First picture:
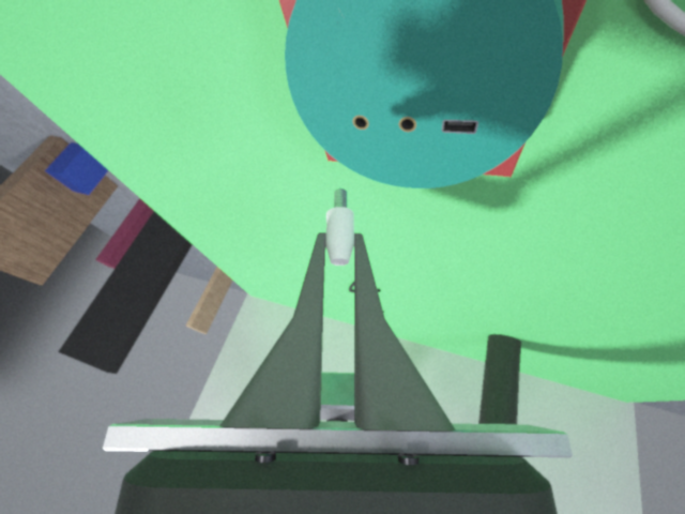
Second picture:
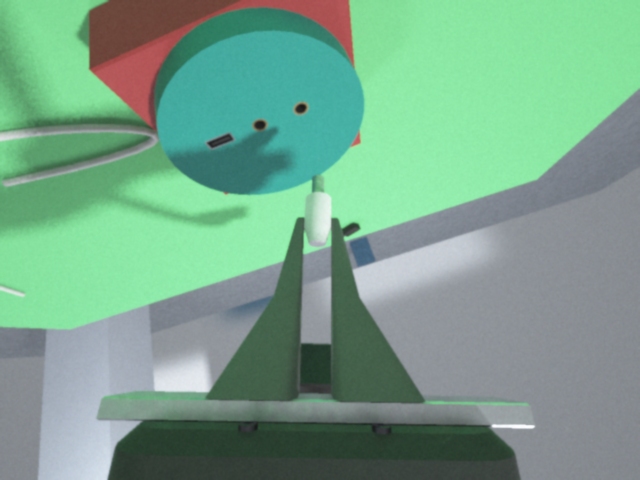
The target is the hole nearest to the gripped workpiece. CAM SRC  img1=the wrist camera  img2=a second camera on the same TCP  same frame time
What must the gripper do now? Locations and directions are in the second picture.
Tilt the gripped workpiece's rear end 16° to the right and 5° away from the viewer, pivoting on its tip. Move the gripped workpiece 3 mm to the right. Then push it straight in.
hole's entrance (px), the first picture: (360, 122)
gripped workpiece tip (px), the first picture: (340, 191)
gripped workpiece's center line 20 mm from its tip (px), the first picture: (340, 235)
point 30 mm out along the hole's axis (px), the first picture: (340, 172)
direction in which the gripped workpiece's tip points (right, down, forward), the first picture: [0.01, -0.92, 0.39]
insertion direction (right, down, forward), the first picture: [0.31, -0.87, 0.39]
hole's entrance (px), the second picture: (301, 108)
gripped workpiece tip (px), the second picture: (318, 177)
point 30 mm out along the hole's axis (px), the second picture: (318, 158)
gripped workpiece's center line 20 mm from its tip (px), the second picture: (317, 218)
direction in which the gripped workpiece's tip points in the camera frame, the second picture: [0.01, -0.92, 0.39]
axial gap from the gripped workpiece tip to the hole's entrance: 39 mm
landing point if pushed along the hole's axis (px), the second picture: (295, 110)
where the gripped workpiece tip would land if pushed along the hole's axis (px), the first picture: (366, 123)
